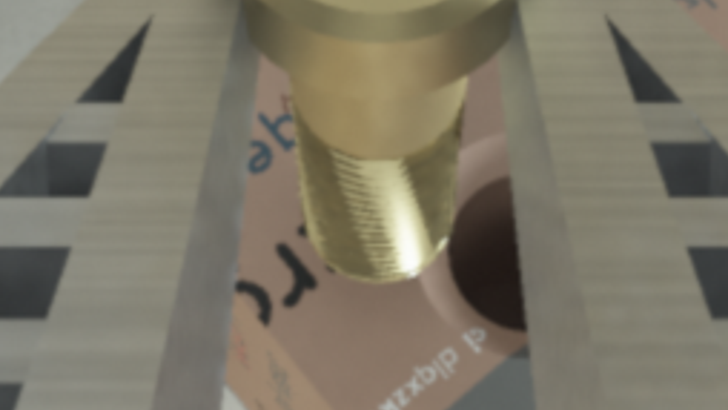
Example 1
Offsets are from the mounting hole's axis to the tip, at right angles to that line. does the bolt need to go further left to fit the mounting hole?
no

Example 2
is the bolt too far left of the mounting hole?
yes

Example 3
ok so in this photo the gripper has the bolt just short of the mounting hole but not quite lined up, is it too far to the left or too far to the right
too far to the left
